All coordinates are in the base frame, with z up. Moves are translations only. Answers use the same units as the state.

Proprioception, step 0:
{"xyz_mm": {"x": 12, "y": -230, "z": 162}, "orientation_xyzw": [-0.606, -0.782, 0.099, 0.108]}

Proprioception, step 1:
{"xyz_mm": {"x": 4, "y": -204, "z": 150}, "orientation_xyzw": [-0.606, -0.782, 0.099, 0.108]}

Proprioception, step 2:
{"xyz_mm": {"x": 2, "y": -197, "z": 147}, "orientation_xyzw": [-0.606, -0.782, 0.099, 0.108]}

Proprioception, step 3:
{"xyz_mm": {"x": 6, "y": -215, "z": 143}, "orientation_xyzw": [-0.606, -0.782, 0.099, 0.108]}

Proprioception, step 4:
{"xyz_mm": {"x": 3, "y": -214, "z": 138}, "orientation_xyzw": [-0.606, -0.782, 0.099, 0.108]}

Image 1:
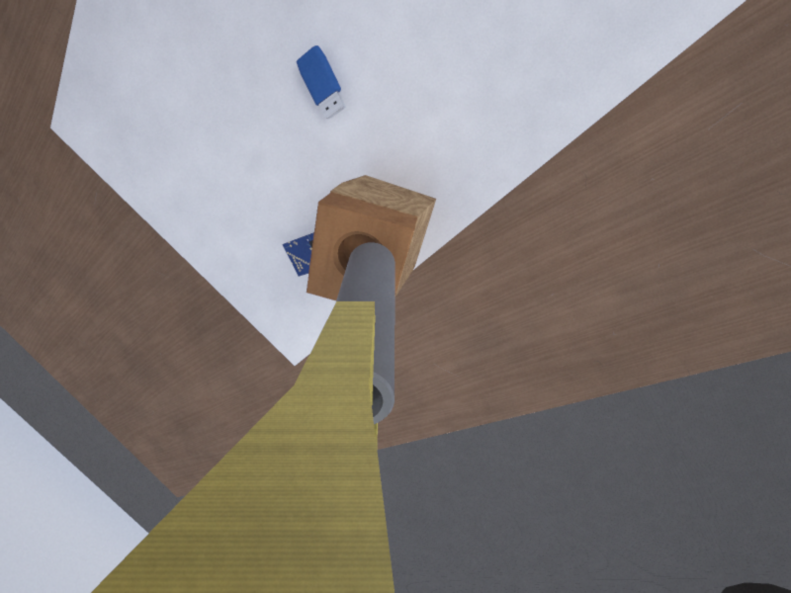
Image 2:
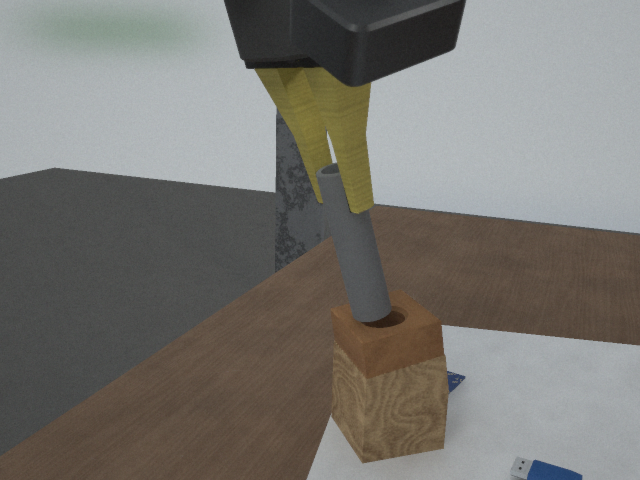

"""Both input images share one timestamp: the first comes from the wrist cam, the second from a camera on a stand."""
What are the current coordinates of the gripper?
{"x": 3, "y": -214, "z": 138}
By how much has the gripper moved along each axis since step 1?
{"x": -1, "y": -10, "z": -12}
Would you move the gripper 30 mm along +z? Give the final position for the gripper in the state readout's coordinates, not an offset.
{"x": 3, "y": -214, "z": 168}
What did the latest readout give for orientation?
[-0.606, -0.782, 0.099, 0.108]
